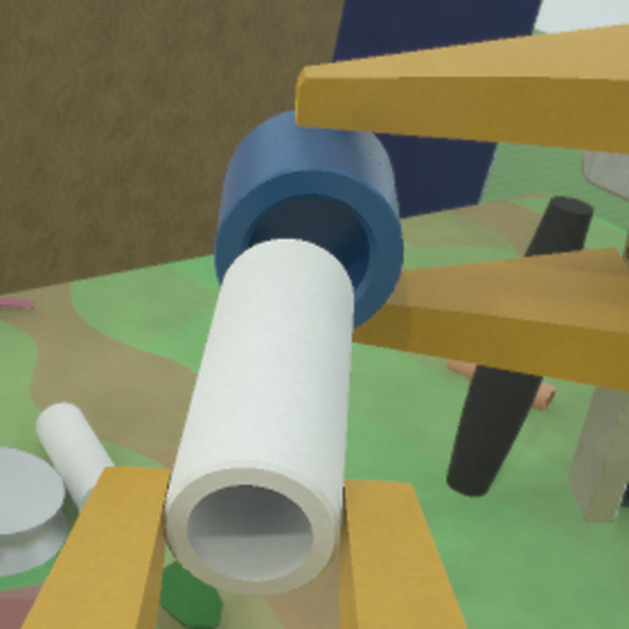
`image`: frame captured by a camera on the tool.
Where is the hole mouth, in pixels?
(308, 260)
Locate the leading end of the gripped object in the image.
(286, 301)
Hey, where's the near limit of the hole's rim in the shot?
(309, 201)
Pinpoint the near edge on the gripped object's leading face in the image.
(286, 239)
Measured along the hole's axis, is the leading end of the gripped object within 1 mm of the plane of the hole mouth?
no
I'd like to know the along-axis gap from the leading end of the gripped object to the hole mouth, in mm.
17.1
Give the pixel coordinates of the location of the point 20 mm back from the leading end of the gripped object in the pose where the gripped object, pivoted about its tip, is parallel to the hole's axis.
(283, 382)
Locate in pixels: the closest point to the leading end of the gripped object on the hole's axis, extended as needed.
(308, 317)
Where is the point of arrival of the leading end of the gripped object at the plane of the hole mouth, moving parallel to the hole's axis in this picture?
(288, 245)
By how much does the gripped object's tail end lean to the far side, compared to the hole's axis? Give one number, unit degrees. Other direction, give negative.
-0.4
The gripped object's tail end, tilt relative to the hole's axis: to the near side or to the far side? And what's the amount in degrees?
0.4° to the near side
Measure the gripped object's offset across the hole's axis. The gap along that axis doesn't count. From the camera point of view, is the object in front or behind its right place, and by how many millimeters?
In front, 2.4 mm
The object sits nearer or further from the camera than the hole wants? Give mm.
Nearer, 2.4 mm.
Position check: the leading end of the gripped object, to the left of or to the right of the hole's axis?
left
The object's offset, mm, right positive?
-3.0 mm
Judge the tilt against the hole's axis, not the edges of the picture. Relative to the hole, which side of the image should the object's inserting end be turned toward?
Left
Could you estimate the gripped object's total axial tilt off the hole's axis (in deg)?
3.5
